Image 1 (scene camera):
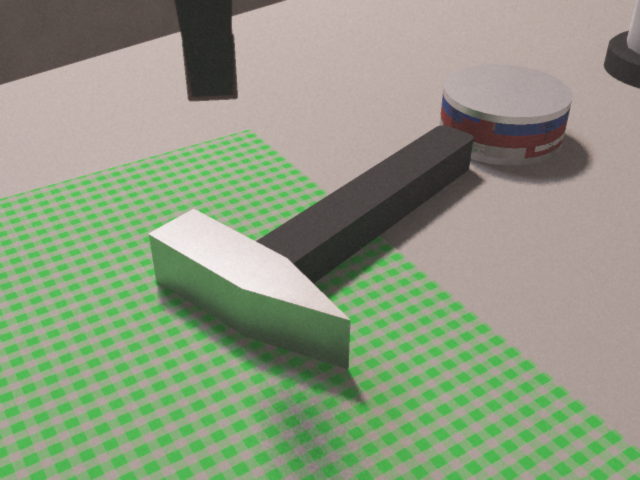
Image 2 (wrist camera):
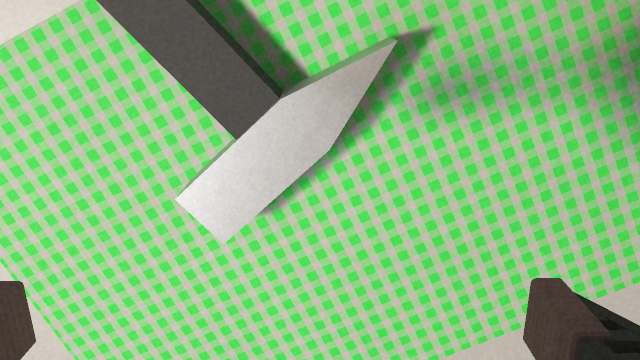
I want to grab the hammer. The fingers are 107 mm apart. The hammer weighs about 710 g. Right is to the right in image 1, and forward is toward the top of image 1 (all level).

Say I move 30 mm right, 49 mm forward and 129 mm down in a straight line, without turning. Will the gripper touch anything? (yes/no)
yes
